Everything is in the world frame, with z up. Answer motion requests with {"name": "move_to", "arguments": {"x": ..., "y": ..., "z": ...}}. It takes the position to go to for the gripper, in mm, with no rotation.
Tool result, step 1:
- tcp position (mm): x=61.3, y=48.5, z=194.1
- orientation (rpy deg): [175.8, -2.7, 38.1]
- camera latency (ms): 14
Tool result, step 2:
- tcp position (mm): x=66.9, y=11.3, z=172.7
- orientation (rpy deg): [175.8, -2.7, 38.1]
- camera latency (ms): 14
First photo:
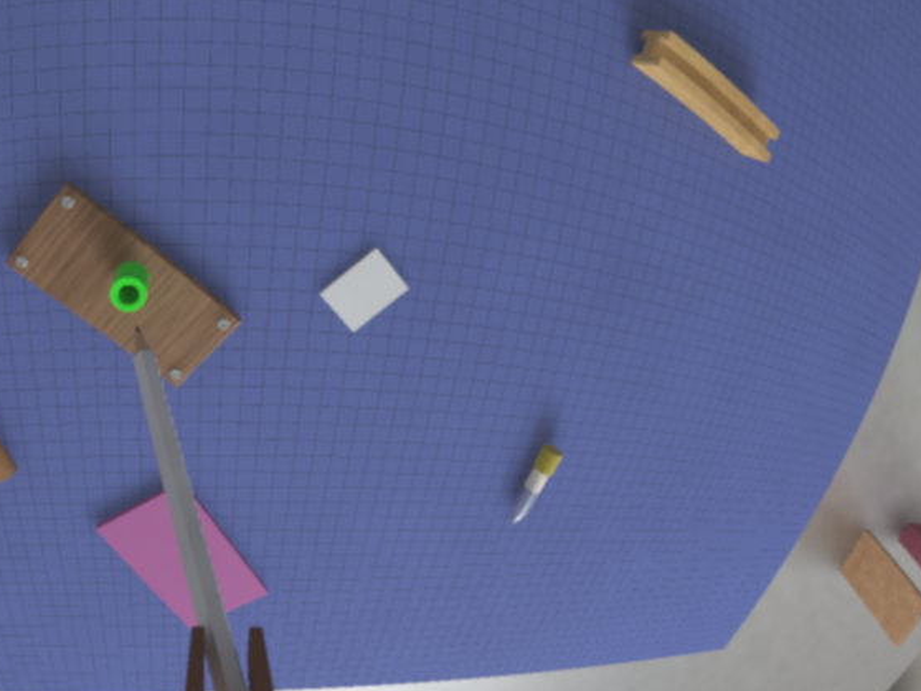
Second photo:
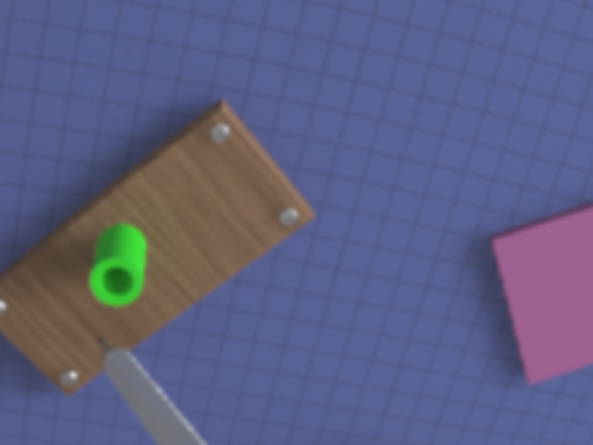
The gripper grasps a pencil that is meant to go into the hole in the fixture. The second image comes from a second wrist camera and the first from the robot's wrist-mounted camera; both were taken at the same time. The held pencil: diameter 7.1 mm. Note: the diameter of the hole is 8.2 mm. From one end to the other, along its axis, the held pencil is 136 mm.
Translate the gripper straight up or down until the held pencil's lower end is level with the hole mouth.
{"name": "move_to", "arguments": {"x": 66.9, "y": 11.3, "z": 131.9}}
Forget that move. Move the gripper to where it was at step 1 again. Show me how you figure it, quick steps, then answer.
Now at x=66.9, y=11.3, z=172.7
Move by x=-5.6, y=37.2, z=21.4
x: 66.9 - 5.6 = 61.3
y: 11.3 + 37.2 = 48.5
z: 172.7 + 21.4 = 194.1
Answer: {"name": "move_to", "arguments": {"x": 61.3, "y": 48.5, "z": 194.1}}
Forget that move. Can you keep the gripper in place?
{"name": "move_to", "arguments": {"x": 66.9, "y": 11.3, "z": 172.7}}
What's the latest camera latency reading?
14 ms
